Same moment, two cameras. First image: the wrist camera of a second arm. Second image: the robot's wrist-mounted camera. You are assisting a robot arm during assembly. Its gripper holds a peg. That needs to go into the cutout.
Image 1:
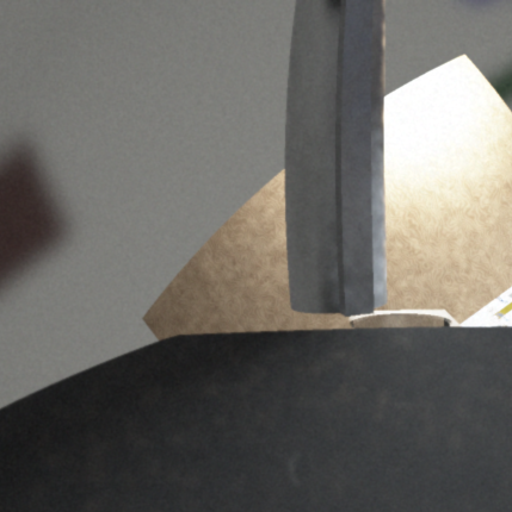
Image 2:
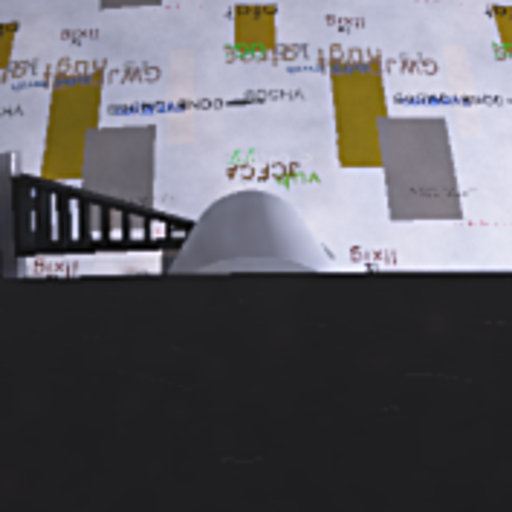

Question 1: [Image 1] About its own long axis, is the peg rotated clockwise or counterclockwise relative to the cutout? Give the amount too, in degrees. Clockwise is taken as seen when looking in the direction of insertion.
counterclockwise, 24°
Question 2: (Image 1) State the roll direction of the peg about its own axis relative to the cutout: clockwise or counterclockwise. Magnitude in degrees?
counterclockwise, 24°
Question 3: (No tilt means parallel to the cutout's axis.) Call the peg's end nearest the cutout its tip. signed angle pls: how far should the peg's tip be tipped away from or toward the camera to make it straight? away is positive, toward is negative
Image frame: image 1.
-3°
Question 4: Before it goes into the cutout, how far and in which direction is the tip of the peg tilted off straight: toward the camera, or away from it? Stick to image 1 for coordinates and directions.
3° away from the camera
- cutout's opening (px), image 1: (400, 321)
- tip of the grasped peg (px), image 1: (338, 303)
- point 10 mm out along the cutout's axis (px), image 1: (400, 295)
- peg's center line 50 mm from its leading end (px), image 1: (334, 172)
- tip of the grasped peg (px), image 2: (251, 251)
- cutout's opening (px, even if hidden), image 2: (247, 321)
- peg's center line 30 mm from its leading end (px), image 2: (251, 266)
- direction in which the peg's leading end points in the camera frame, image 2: [0.02, -0.24, 0.97]
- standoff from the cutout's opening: 7.7 mm
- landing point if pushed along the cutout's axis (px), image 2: (249, 247)
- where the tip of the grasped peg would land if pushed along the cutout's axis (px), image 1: (339, 322)
